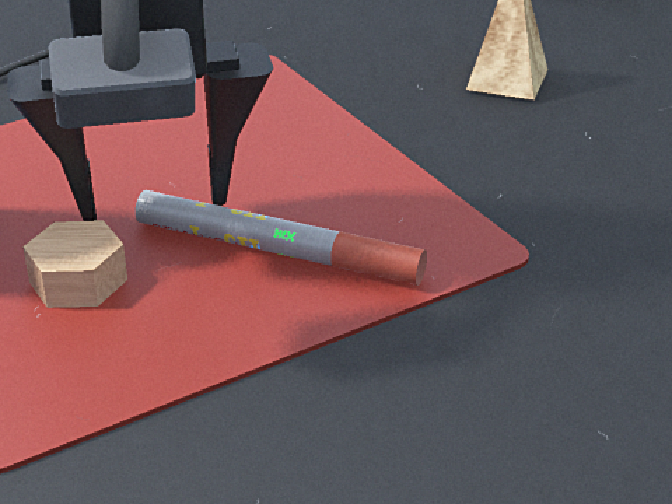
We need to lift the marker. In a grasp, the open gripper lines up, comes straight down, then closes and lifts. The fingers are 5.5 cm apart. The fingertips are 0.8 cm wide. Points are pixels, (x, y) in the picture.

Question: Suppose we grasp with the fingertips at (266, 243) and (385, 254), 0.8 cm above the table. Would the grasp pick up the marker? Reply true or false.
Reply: false
